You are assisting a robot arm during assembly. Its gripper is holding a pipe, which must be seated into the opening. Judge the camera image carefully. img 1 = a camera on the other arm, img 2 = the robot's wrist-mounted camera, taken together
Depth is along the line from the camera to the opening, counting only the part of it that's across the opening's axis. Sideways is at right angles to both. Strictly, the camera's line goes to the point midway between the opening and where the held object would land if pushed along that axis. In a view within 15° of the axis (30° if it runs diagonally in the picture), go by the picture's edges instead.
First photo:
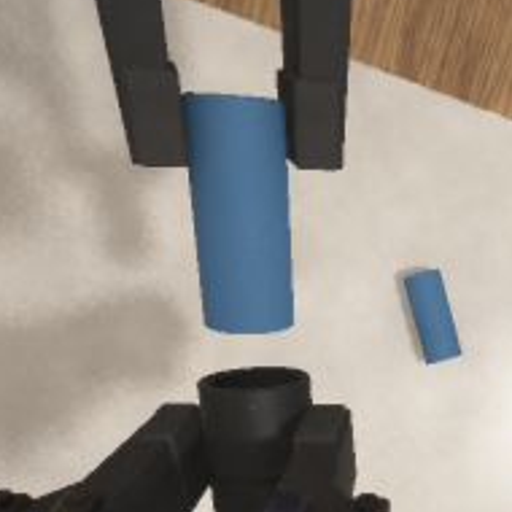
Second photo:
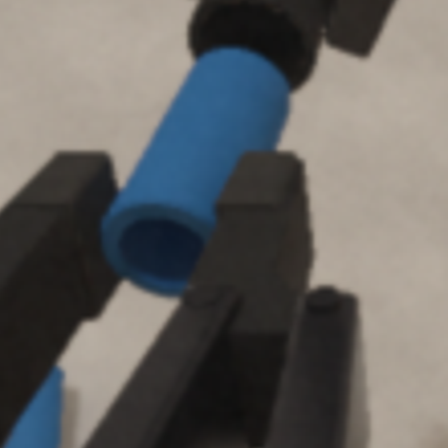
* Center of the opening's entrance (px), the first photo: (254, 377)
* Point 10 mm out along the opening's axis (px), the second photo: (242, 78)
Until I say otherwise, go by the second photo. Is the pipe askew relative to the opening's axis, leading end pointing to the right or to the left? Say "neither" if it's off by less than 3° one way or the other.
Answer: Right
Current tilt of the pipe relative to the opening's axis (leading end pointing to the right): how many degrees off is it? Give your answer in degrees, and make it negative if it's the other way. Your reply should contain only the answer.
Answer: 4
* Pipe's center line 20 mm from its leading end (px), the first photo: (243, 238)
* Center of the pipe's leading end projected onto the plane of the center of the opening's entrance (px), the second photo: (251, 57)
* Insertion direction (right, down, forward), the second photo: [0.03, -0.71, 0.70]
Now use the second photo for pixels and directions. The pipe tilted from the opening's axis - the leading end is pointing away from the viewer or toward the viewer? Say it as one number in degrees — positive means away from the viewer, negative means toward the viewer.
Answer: 6
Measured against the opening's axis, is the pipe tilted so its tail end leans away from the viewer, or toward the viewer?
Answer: Toward
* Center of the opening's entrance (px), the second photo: (252, 49)
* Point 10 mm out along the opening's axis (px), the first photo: (250, 337)
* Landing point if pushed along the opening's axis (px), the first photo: (255, 375)
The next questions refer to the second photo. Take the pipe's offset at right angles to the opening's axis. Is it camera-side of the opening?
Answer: No.
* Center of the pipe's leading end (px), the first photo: (250, 322)
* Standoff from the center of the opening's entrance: 13.4 mm
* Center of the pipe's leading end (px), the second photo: (238, 96)
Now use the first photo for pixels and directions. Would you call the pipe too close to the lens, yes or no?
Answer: No
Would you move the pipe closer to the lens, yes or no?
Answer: Yes
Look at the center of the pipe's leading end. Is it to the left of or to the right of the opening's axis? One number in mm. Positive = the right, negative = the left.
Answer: 0.3
